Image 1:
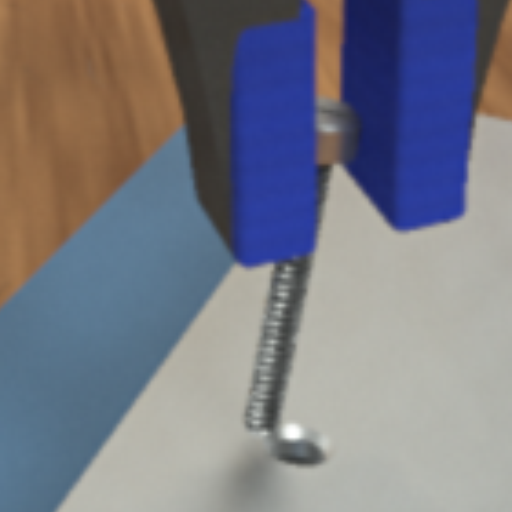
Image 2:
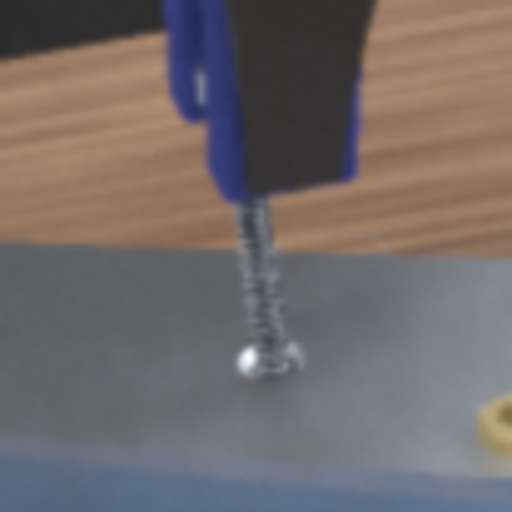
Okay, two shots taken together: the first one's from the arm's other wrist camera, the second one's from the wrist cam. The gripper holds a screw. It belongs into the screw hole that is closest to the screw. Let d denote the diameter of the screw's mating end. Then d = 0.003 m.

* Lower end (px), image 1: [260, 427]
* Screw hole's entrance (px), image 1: [299, 446]
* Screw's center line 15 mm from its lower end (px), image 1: [294, 256]
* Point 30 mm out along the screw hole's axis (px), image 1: [361, 81]
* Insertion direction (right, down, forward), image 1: [-0.15, 0.89, 0.42]
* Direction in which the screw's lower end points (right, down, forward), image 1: [-0.18, 0.87, 0.45]
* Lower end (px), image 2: [272, 365]
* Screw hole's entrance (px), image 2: [272, 360]
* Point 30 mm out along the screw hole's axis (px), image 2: [213, 26]
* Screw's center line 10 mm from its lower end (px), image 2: [258, 257]
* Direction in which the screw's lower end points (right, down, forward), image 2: [0.11, 0.91, 0.40]
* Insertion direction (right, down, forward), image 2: [0.15, 0.89, 0.42]
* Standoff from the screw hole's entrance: 1.5 mm
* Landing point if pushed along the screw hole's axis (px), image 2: [274, 380]
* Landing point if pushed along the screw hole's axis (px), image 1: [258, 444]
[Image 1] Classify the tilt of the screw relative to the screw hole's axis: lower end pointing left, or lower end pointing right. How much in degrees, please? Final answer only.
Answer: 2 degrees left
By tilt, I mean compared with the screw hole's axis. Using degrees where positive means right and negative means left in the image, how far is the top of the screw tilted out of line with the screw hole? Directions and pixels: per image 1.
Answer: 2°
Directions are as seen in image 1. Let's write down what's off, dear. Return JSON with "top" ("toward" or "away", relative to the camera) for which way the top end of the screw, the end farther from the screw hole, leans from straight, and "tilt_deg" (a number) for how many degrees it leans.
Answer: {"top": "toward", "tilt_deg": 2}
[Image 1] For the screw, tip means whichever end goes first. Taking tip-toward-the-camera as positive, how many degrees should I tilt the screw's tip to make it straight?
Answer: 2 degrees
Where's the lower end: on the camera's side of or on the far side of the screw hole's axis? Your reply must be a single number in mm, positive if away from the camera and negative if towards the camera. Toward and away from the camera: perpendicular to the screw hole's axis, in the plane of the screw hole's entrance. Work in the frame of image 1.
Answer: -0.7
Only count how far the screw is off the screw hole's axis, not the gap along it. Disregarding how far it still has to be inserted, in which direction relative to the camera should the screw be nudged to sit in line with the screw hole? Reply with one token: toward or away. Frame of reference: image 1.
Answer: away
